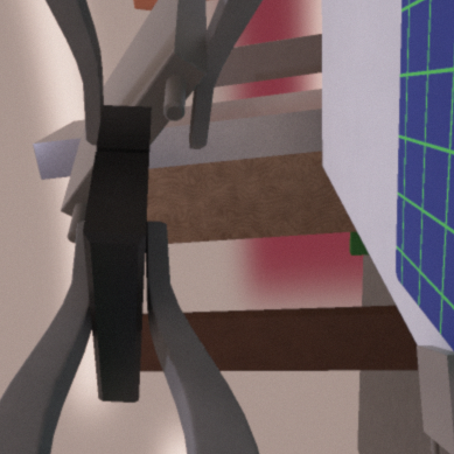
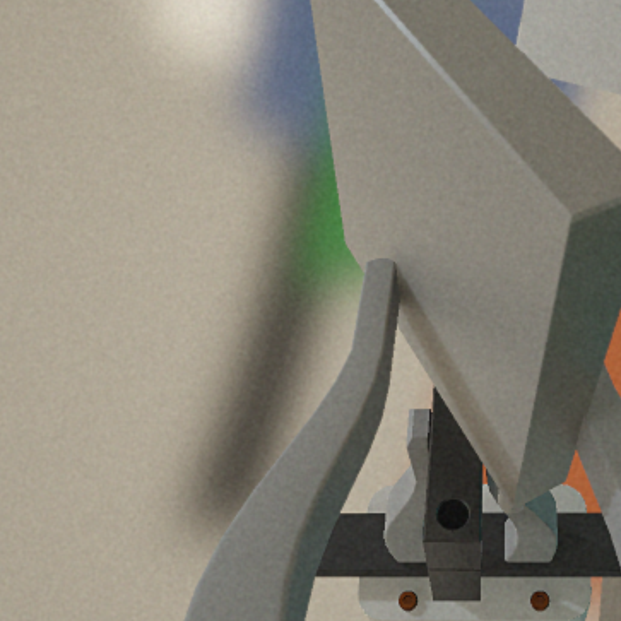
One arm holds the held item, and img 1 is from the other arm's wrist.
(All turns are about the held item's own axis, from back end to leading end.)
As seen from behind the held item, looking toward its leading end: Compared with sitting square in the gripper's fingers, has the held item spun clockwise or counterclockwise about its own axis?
counterclockwise
